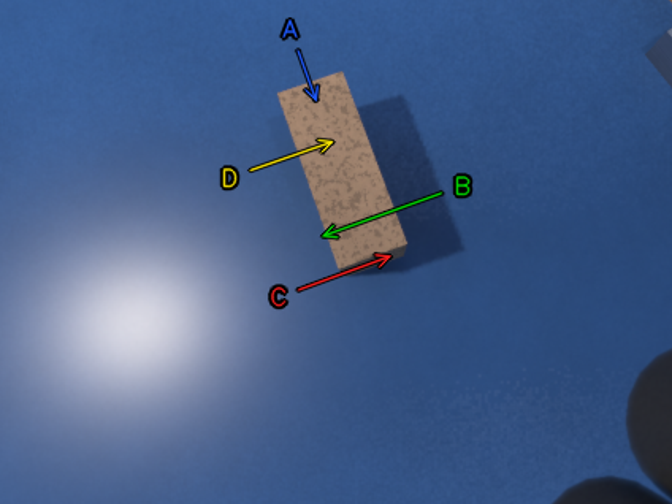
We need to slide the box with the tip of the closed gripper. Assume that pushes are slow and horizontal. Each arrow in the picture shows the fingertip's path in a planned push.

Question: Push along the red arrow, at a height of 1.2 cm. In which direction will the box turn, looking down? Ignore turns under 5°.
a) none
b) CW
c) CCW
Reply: c
